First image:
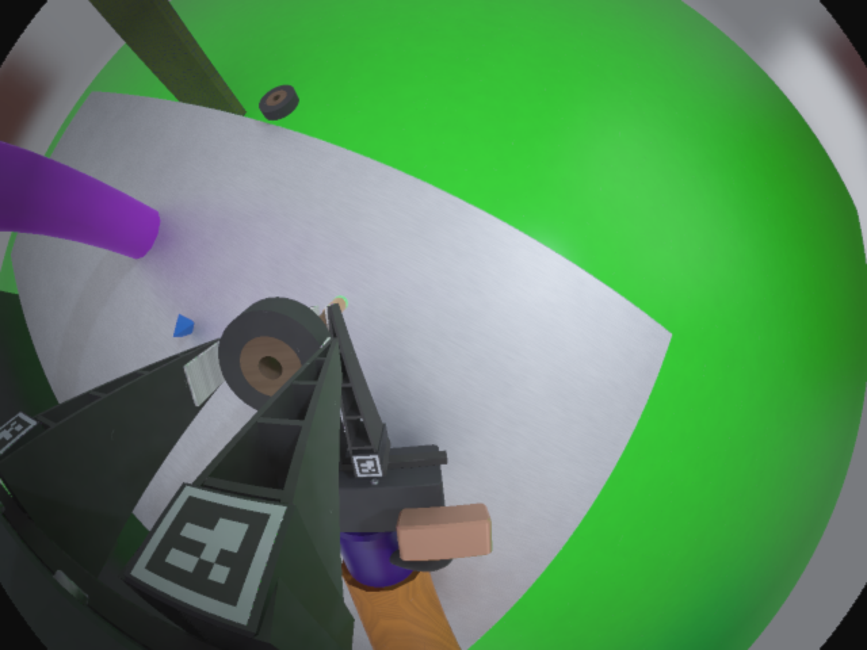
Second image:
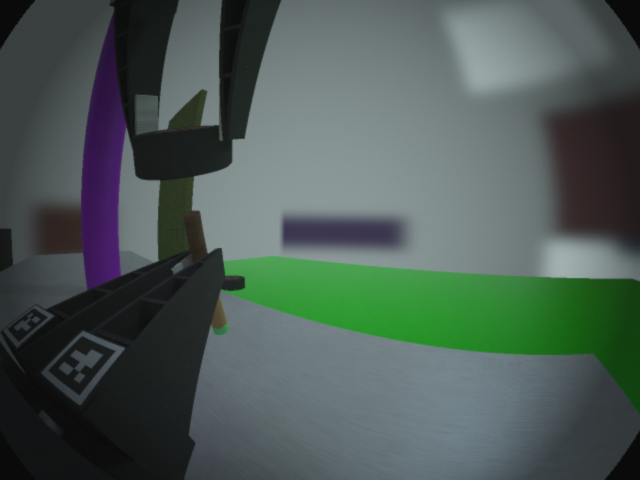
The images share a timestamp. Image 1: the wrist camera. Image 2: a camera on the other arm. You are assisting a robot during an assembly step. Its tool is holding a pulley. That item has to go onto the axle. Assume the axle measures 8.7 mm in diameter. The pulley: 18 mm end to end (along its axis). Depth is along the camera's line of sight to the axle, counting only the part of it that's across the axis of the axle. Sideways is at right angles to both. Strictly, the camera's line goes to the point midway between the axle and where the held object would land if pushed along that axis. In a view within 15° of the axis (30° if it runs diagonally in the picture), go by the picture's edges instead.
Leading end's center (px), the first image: [282, 348]
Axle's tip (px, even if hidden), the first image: [307, 339]
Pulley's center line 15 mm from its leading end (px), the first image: [272, 364]
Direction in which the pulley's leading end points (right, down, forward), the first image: [-0.14, -0.36, 0.92]
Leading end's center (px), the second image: [183, 166]
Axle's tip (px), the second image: [191, 213]
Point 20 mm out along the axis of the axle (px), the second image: [185, 170]
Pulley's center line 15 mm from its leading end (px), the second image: [182, 134]
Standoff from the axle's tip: 21.4 mm
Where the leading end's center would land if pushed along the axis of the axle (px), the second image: [189, 210]
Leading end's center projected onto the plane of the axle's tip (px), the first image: [299, 332]
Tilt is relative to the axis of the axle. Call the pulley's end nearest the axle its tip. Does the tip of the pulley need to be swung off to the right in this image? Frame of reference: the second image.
Yes.
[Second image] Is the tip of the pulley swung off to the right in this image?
No.
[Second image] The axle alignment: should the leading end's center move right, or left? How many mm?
Right, 0.7 mm
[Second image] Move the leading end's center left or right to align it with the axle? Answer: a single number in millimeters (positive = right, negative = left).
+0.7
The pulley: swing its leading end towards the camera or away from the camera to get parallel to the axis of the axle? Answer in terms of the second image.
Towards
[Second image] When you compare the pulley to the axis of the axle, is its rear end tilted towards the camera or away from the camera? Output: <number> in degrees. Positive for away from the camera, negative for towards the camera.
-6
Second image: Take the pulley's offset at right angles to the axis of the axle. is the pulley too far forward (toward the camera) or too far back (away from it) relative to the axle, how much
too far back, 5.8 mm
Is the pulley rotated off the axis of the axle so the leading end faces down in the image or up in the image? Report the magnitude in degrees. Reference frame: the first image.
Up, 3°
